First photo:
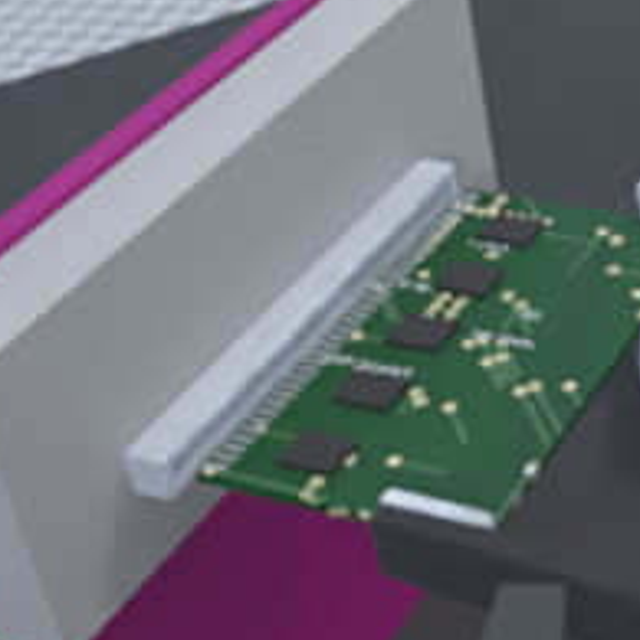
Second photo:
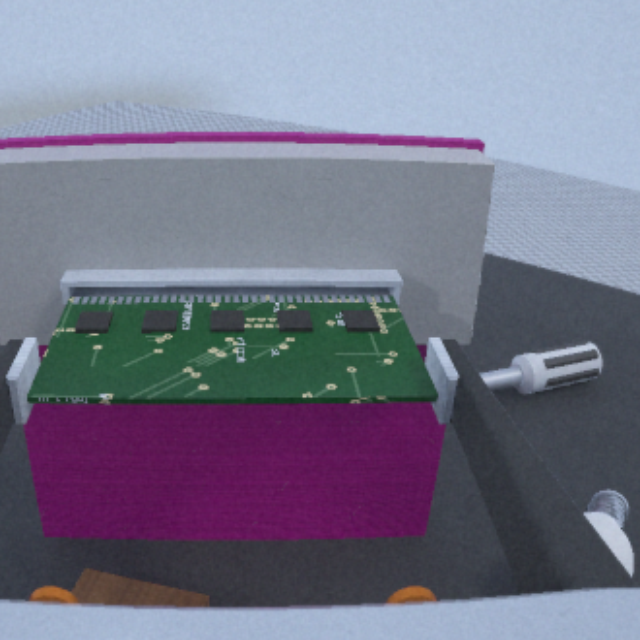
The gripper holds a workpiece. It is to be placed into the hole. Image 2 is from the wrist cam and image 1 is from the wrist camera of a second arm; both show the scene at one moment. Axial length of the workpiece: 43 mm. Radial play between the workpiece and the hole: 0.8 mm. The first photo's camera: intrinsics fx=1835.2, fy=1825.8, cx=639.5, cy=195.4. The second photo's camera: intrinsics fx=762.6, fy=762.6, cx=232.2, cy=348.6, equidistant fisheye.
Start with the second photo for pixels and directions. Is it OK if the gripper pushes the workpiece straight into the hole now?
Yes. It's lined up and straight, so push it straight in.
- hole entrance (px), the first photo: (327, 315)
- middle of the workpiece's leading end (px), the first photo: (343, 319)
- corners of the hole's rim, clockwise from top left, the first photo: (450, 178), (453, 194), (177, 483), (171, 464)
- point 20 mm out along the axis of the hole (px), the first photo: (444, 339)
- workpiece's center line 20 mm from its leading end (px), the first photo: (461, 343)
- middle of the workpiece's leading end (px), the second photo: (231, 298)
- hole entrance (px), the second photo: (231, 292)
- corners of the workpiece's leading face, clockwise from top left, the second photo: (76, 296), (386, 295), (385, 301), (77, 302)
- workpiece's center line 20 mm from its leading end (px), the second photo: (232, 339)
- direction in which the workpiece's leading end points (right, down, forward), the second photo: [-0.01, -0.47, 0.88]
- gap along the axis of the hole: 2.7 mm
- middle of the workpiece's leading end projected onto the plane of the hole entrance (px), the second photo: (231, 293)
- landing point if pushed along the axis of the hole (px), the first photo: (327, 316)
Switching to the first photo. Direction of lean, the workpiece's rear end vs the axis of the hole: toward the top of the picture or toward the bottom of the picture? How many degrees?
0°
